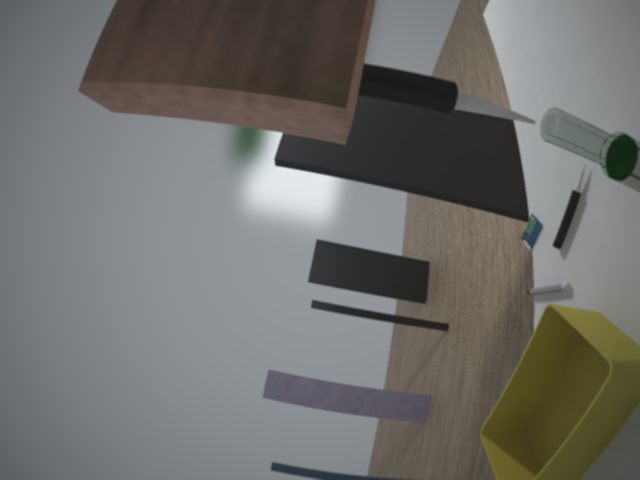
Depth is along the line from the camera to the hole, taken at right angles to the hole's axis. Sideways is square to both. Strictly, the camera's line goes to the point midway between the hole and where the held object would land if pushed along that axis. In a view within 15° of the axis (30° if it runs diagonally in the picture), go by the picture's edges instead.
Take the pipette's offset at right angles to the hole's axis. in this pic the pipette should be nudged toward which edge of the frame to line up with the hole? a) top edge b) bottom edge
a

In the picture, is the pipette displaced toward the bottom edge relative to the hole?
Yes

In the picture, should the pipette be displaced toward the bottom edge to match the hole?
No

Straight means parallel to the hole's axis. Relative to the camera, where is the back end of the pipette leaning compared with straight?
Away from the camera

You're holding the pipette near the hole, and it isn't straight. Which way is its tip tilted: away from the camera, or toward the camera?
toward

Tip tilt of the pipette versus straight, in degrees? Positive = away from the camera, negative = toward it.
-3°

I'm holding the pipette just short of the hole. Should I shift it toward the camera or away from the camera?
I should shift it toward the camera.

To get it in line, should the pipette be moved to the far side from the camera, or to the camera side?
To the camera side, 3 mm.

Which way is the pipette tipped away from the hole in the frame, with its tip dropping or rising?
rising

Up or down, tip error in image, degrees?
Up 2°
